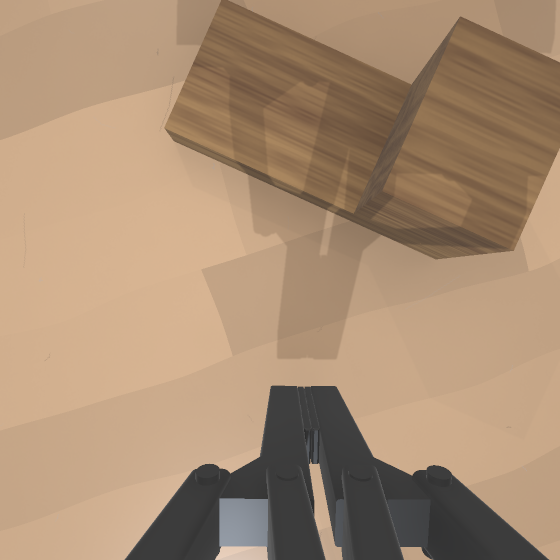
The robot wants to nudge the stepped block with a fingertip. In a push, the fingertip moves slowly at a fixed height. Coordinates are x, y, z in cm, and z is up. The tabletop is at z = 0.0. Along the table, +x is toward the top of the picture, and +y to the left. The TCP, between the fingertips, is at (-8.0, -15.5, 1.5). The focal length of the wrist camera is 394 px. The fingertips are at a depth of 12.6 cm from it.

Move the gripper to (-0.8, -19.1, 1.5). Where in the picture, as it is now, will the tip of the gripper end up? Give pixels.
(413, 175)

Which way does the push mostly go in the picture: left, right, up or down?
up

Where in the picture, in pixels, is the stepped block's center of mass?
(387, 144)

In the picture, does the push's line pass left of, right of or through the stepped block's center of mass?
Right of it

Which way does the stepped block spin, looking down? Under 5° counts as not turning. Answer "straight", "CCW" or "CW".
CCW

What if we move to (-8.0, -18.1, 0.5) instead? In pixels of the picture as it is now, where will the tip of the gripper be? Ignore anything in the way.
(376, 391)
